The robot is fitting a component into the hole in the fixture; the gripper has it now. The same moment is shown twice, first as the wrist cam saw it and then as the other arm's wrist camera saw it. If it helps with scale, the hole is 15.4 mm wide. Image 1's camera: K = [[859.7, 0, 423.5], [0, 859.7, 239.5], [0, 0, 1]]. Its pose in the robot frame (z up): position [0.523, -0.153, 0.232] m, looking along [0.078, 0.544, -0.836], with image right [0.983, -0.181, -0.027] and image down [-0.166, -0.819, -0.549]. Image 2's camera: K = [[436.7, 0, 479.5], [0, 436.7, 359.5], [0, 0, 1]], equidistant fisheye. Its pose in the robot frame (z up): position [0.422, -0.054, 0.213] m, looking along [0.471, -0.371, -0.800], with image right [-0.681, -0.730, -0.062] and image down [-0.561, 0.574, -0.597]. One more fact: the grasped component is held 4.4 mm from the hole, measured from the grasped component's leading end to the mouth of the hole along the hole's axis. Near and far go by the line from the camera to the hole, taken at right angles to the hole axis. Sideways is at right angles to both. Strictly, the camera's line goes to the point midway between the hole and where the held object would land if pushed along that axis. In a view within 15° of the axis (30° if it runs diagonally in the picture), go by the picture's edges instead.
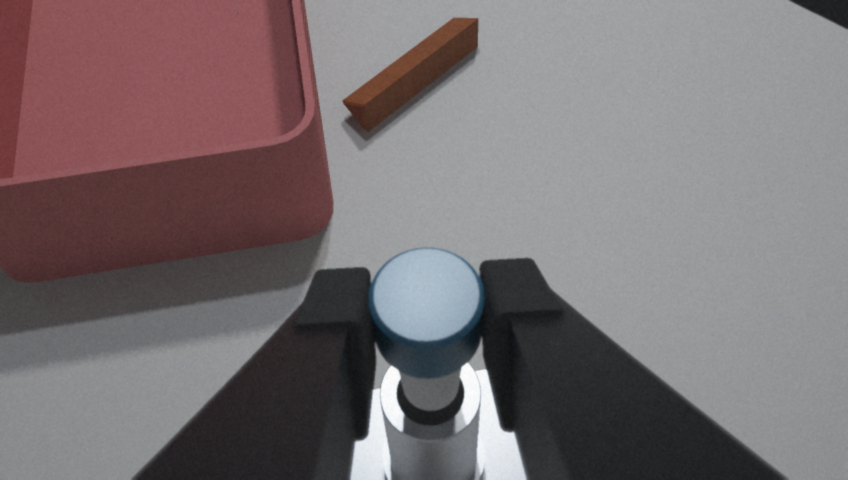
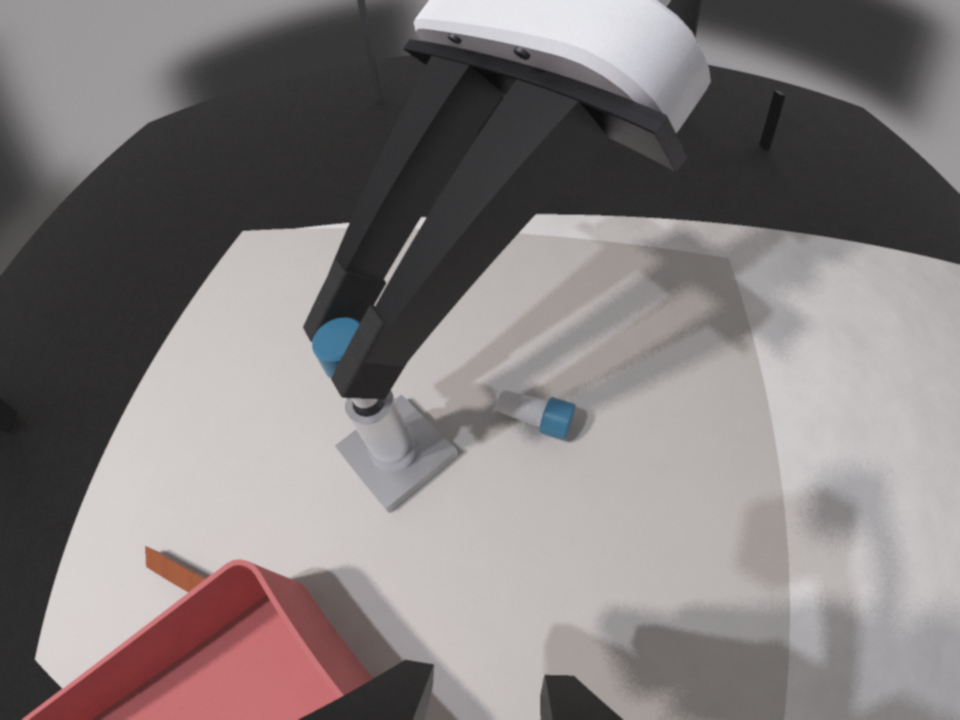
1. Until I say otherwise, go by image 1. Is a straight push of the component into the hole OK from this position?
Yes. It's lined up and straight, so push it straight in.
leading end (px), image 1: (430, 384)
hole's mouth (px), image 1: (430, 392)
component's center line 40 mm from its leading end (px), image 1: (426, 293)
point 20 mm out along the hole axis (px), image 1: (428, 352)
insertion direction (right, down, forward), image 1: [0.03, 0.55, 0.84]
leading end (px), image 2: (365, 396)
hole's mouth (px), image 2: (368, 401)
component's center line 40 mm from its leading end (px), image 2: (337, 337)
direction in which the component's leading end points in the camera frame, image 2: [0.06, 0.60, 0.80]
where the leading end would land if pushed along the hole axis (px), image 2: (368, 401)
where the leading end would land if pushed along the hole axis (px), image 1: (431, 392)
